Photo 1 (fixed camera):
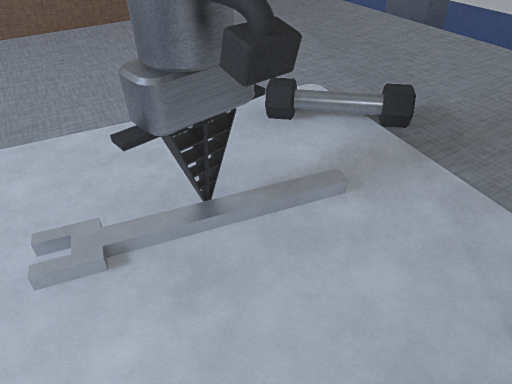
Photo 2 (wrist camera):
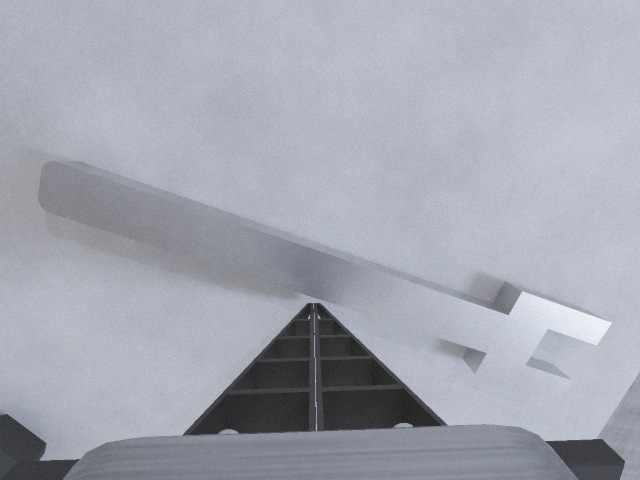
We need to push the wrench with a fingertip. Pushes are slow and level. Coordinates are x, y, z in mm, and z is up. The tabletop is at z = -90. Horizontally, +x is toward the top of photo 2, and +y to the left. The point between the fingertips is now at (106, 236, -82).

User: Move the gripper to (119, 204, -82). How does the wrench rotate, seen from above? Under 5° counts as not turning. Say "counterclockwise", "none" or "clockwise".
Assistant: none

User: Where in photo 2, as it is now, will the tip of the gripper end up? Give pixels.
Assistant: (379, 283)
